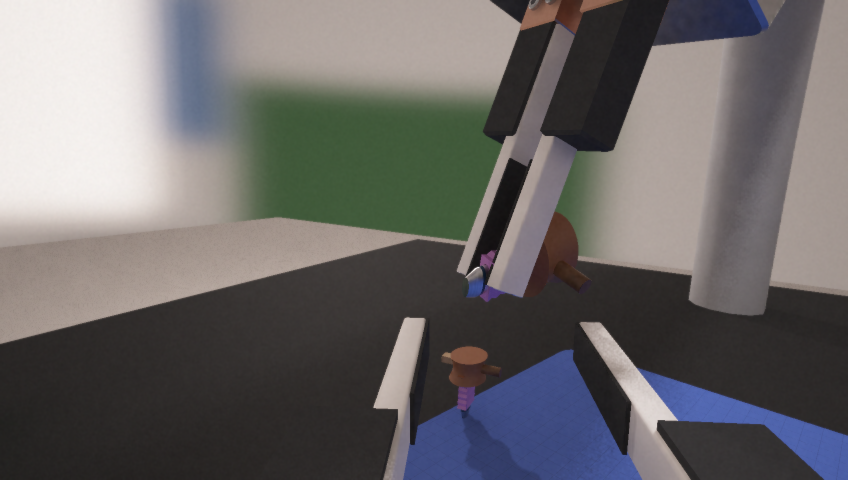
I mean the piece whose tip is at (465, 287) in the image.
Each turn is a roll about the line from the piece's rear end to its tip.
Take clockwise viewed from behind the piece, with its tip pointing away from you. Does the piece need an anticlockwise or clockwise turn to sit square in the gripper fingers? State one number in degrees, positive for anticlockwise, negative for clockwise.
-22.2
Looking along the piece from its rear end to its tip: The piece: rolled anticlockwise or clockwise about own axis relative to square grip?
anticlockwise
